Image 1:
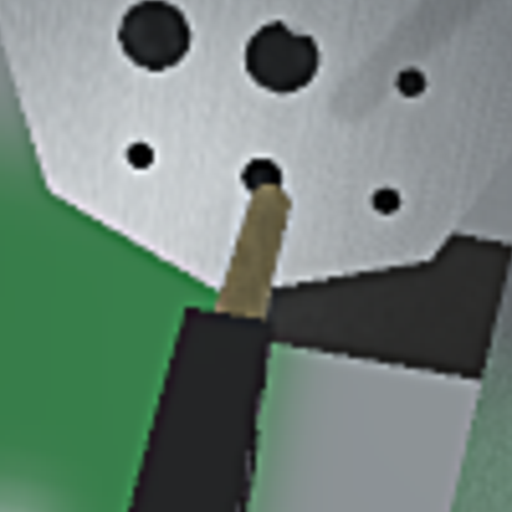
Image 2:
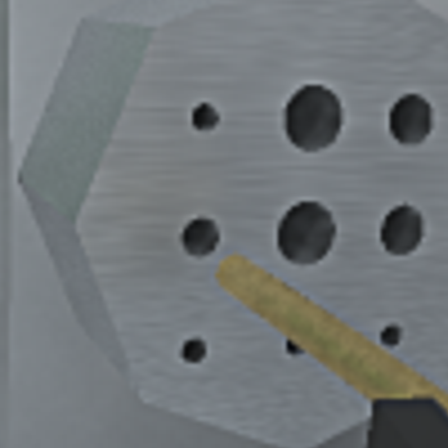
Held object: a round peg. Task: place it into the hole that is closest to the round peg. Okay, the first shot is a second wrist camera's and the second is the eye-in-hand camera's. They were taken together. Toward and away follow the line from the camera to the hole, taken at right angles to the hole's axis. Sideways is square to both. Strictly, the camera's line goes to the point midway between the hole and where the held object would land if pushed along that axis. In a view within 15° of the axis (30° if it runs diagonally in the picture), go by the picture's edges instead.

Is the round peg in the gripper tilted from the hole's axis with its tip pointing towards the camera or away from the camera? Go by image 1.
Away
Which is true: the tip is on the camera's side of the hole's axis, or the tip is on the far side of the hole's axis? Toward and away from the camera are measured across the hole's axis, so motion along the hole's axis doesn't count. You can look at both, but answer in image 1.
Camera's side
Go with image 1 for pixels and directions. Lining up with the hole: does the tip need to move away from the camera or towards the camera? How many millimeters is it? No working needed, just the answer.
Away, 1.8 mm
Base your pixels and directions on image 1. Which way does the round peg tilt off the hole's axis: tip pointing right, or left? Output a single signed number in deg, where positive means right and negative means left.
-1.5
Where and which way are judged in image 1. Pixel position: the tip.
(270, 204)
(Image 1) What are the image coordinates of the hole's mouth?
(261, 177)
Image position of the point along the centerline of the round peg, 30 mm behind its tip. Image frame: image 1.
(248, 282)
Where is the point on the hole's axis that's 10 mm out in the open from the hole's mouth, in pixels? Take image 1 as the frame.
(252, 200)
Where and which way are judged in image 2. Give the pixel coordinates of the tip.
(233, 273)
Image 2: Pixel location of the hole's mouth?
(200, 237)
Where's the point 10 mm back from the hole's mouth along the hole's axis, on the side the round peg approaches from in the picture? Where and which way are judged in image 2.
(221, 251)
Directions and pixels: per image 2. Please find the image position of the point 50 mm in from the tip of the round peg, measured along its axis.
(394, 387)
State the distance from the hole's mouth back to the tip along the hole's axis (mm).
12.9 mm
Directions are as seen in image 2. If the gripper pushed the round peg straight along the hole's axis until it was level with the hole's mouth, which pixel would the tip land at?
(206, 254)
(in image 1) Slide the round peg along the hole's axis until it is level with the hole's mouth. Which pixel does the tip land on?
(281, 174)
